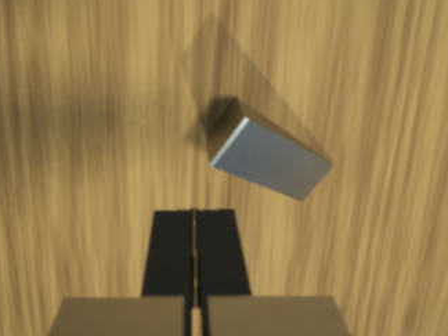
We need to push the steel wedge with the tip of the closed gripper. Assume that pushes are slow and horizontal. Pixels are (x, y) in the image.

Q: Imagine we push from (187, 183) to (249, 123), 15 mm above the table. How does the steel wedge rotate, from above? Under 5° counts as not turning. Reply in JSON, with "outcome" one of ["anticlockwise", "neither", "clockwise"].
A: {"outcome": "clockwise"}
